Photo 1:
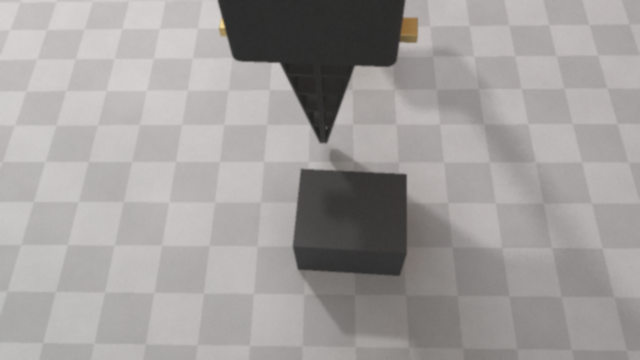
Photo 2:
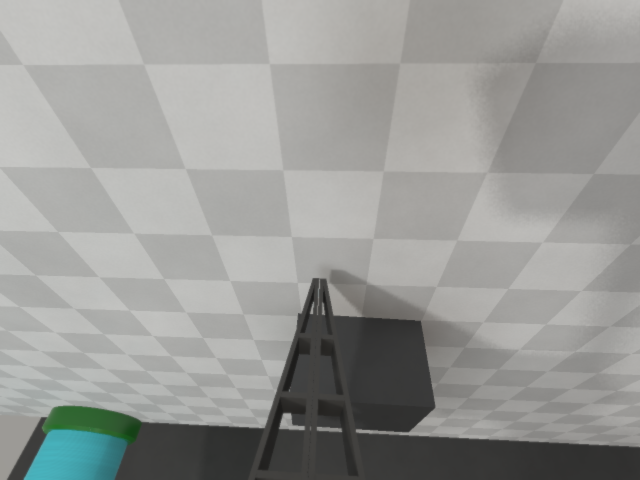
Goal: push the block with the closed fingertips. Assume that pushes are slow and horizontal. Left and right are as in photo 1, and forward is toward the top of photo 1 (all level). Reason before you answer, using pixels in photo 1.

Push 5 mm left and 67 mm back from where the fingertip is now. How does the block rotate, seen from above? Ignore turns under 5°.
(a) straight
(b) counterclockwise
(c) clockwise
Center of mass: (350, 223)
Path: (323, 137) to (315, 231)
Looking along the push, its line passes 21 mm right of the center of mass.
Pushing on the right turns it counterclockwise.
Answer: b
